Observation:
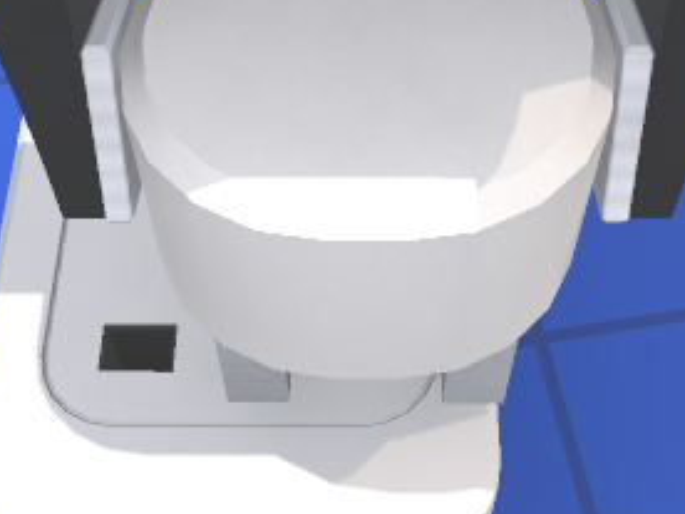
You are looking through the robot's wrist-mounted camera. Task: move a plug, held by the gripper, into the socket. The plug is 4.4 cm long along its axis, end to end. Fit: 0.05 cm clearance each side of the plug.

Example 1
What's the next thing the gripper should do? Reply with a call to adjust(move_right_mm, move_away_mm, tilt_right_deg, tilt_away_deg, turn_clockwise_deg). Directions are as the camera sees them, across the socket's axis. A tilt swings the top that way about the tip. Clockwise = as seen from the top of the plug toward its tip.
adjust(-12.8, 6.5, 0, 0, 0)

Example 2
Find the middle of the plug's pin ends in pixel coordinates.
[365, 306]

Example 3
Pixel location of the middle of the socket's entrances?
[245, 271]

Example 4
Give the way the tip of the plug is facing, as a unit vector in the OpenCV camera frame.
[0.00, 0.55, 0.84]

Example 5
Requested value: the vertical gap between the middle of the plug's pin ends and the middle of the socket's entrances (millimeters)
1.3

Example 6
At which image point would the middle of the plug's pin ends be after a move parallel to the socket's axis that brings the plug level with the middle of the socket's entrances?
[365, 312]

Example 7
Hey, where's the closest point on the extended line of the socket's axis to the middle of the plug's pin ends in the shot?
[244, 265]
